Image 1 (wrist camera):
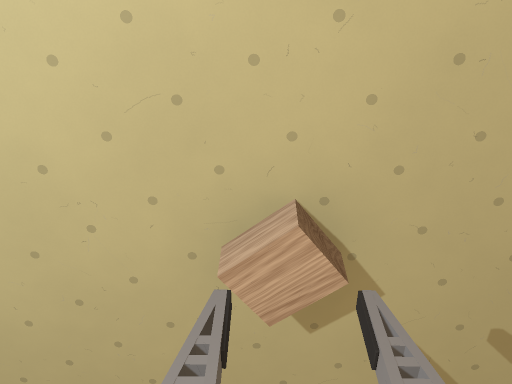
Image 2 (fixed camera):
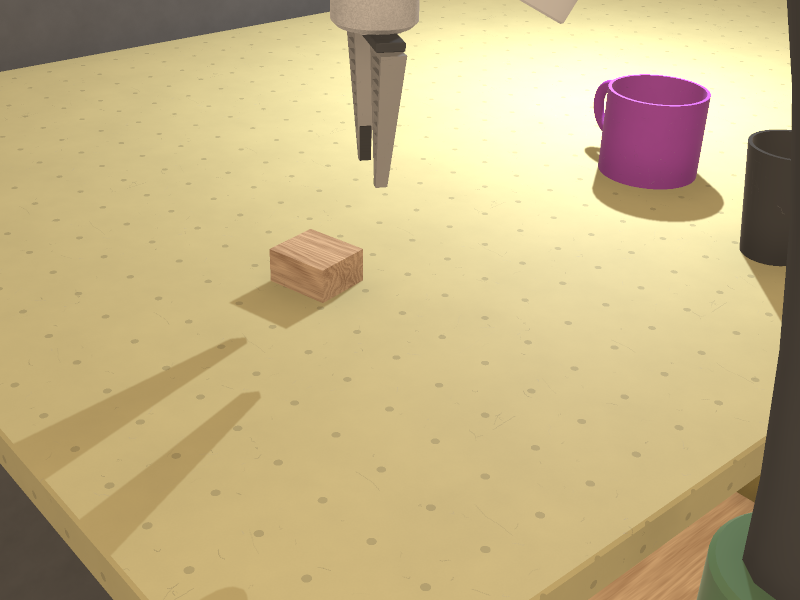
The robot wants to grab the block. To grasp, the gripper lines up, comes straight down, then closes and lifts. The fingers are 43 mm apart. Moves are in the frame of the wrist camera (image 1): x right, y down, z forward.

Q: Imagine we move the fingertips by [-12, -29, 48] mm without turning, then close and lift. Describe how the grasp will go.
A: The fingers miss it, and close on air.

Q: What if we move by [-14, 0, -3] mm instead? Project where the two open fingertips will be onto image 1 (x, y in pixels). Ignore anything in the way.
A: [191, 300] and [318, 301]

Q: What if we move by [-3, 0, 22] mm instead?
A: [227, 284] and [336, 284]

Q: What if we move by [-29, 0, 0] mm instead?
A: [147, 298] and [272, 299]

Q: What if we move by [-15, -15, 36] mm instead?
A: [202, 242] and [302, 242]
